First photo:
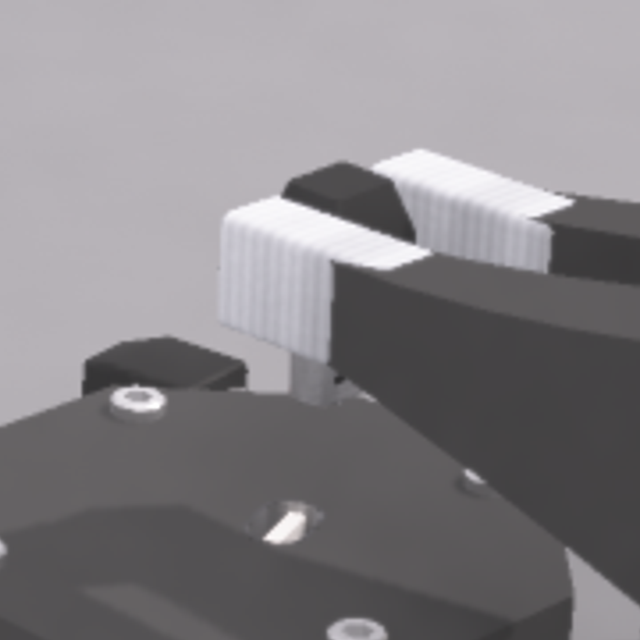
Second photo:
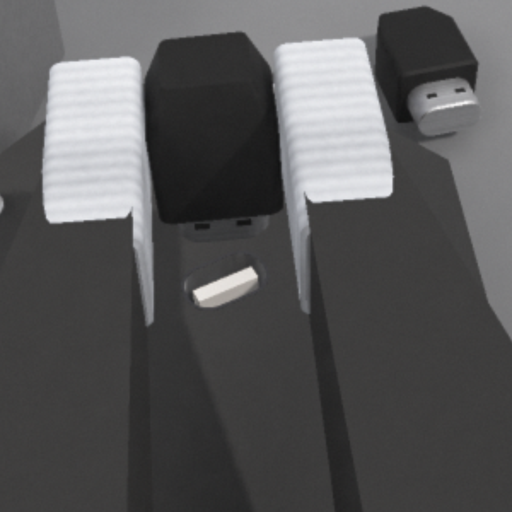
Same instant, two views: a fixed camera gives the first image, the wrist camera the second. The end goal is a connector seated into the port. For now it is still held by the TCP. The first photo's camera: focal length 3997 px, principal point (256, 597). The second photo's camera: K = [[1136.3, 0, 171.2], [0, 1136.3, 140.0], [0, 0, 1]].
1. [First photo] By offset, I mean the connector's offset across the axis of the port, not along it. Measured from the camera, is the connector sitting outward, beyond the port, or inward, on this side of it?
Inward
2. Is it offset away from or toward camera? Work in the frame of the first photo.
Toward
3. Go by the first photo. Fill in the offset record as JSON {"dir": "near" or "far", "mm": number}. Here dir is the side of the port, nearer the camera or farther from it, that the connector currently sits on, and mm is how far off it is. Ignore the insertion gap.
{"dir": "near", "mm": 3}
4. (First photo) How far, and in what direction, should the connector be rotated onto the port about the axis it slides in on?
22.3 degrees counterclockwise
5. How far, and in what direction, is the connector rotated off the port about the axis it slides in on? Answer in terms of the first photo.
22.3 degrees clockwise
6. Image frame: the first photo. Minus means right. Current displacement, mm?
-4 mm
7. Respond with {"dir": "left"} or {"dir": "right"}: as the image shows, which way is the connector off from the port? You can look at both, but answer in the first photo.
{"dir": "right"}
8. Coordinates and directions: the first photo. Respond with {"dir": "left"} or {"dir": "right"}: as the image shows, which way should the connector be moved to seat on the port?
{"dir": "left"}
